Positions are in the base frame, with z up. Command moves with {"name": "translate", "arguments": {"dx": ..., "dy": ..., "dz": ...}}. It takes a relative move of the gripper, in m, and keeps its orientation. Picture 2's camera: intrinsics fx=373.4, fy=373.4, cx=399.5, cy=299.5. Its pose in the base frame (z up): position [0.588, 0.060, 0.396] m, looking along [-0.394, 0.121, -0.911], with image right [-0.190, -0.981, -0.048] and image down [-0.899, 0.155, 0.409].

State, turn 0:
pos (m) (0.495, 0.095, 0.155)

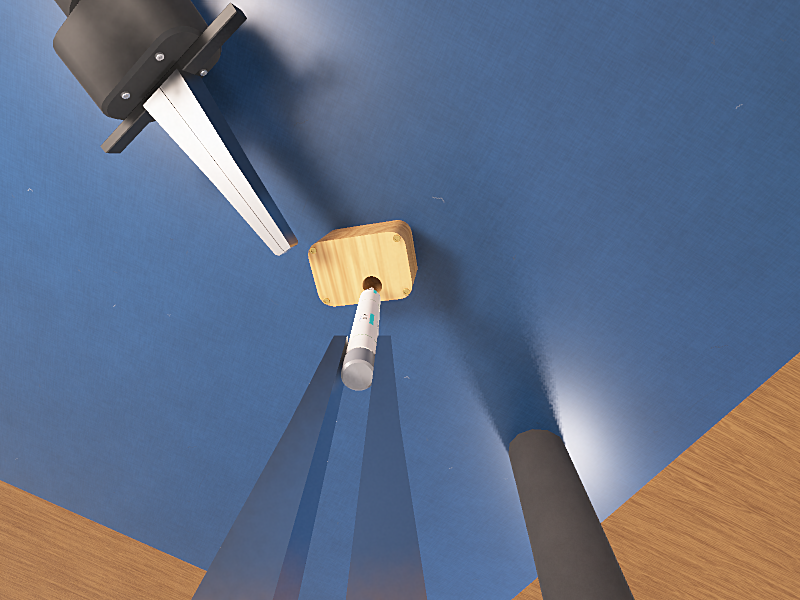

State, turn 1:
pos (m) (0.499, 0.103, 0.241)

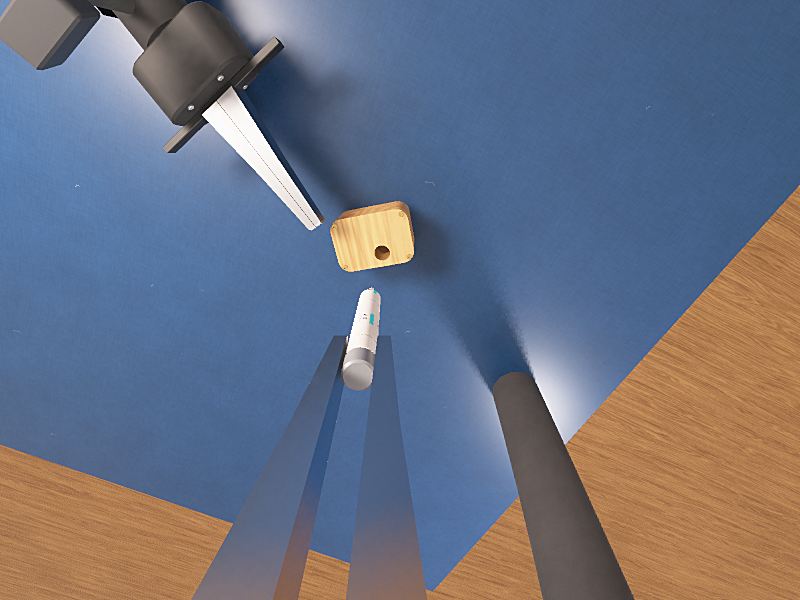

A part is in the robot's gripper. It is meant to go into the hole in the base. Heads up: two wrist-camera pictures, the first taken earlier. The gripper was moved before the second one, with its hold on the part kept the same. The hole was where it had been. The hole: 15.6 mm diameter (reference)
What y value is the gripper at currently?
0.103

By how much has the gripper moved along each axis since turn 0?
(0.004, 0.008, 0.086)

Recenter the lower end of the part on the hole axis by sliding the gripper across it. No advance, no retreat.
{"name": "translate", "arguments": {"dx": 0.001, "dy": 0.000, "dz": 0.000}}

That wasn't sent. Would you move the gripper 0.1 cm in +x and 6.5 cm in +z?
{"name": "translate", "arguments": {"dx": 0.001, "dy": 0.000, "dz": 0.065}}
